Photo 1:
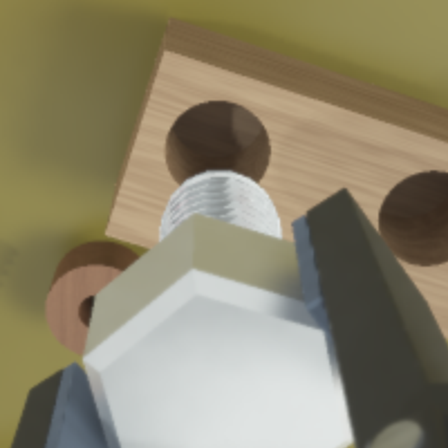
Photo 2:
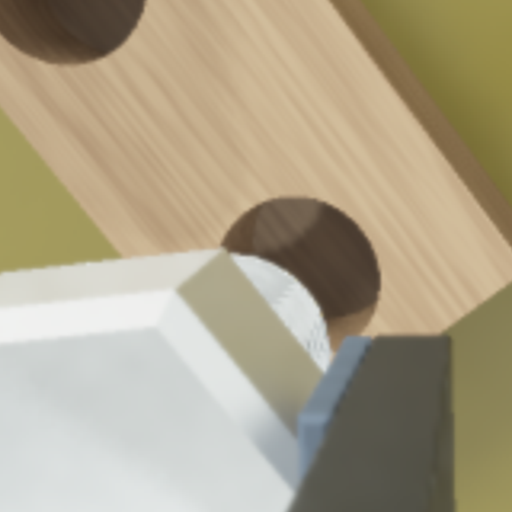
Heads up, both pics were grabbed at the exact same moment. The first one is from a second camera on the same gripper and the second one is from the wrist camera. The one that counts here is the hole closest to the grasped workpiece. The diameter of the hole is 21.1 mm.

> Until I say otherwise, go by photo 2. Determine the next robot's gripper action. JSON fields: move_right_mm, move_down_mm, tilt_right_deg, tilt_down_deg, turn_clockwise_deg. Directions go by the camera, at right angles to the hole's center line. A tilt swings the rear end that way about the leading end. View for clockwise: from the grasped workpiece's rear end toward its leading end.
{"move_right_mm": 0.3, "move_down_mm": 0.0, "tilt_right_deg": 0, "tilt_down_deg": 0, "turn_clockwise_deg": 0}
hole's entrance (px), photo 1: (217, 151)
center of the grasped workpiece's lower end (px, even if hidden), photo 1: (220, 223)
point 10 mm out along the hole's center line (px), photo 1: (217, 169)
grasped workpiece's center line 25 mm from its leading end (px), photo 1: (221, 289)
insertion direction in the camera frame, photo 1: [0.00, -0.41, 0.91]
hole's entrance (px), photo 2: (297, 279)
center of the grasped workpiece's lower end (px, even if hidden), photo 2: (238, 344)
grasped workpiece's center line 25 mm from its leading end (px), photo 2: (185, 406)
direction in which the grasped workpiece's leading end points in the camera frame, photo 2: [0.01, -0.30, 0.95]
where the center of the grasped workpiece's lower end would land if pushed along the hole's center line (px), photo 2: (295, 279)
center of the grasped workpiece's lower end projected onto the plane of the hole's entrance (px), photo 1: (218, 151)
